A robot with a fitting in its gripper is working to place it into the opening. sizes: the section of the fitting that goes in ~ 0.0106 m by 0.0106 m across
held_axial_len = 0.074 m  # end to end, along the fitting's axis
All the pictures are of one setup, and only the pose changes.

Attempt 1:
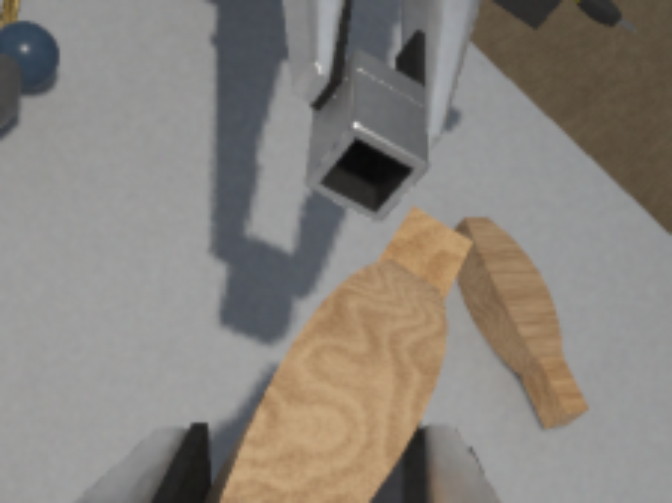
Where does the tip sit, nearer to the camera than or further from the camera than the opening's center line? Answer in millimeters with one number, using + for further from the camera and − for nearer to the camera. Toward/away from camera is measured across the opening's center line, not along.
2.4

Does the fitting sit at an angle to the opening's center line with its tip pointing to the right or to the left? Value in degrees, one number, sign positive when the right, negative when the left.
17.0

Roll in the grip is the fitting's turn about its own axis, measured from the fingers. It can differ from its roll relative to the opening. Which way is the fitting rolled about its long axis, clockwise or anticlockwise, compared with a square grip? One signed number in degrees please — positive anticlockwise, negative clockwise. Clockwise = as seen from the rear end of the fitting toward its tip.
-27.9

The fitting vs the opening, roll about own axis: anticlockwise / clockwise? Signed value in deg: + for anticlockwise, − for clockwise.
9.3

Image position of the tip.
(428, 247)

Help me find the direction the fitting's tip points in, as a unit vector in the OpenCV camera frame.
[0.29, -0.40, 0.87]

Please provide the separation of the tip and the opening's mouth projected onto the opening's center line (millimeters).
15.0 mm

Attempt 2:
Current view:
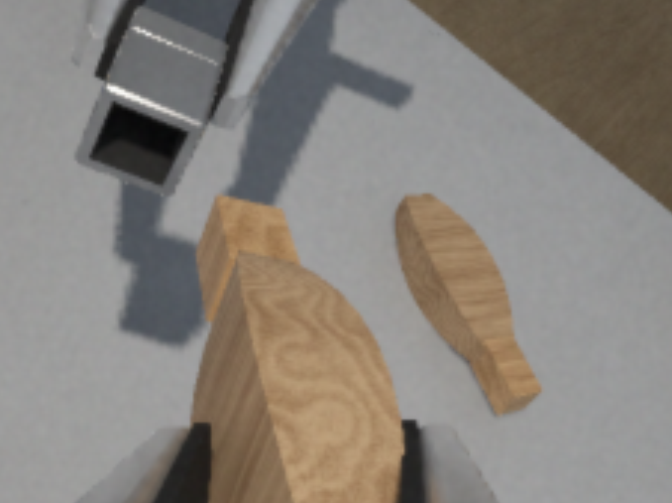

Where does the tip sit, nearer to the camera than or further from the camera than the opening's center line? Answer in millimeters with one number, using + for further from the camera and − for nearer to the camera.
9.3

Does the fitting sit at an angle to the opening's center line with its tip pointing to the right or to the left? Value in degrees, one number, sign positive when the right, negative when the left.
-11.0

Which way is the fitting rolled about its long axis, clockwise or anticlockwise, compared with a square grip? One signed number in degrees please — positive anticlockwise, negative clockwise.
-23.3

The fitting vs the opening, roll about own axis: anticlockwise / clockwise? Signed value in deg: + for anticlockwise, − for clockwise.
4.3

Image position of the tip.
(238, 229)

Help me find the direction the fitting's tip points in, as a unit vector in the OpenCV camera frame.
[-0.26, -0.46, 0.85]

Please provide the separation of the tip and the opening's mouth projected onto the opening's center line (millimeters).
2.3 mm

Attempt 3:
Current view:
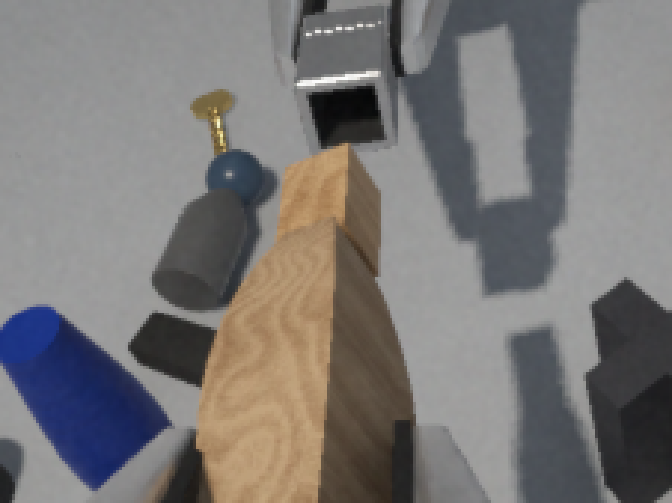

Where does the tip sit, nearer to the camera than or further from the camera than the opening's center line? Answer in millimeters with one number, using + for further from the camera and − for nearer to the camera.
-3.0

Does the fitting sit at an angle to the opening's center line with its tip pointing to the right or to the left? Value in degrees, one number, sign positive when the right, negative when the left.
0.0

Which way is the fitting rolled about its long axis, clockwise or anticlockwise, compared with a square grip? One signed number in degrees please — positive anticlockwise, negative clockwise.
24.8

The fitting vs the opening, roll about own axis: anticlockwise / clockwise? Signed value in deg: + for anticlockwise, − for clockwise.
16.3

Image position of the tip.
(333, 178)

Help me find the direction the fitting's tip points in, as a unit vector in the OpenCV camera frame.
[0.00, -0.62, 0.78]

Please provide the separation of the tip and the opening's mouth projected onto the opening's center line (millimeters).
20.8 mm

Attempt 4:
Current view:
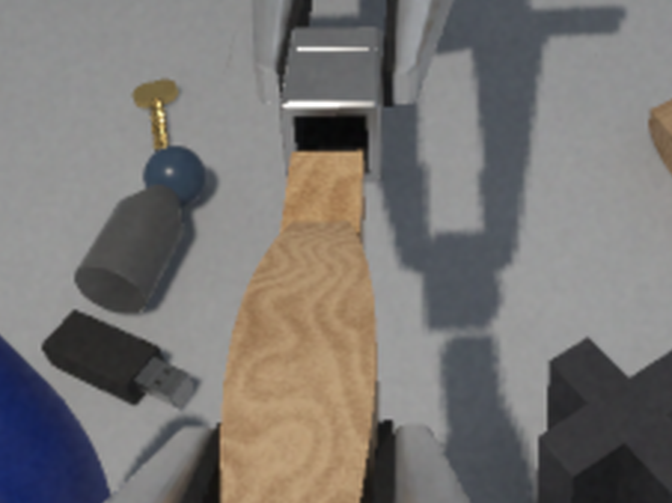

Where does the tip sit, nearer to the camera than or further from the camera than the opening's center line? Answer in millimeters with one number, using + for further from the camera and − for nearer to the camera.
0.0

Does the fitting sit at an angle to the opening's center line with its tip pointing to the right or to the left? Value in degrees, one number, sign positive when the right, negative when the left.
0.0

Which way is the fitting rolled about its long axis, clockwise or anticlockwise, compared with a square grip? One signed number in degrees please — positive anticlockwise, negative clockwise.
0.0

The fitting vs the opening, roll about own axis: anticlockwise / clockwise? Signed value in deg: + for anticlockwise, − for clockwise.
0.0

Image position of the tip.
(329, 178)

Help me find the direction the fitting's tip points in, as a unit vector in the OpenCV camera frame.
[0.00, -0.62, 0.78]

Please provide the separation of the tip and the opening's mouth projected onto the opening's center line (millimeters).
8.4 mm
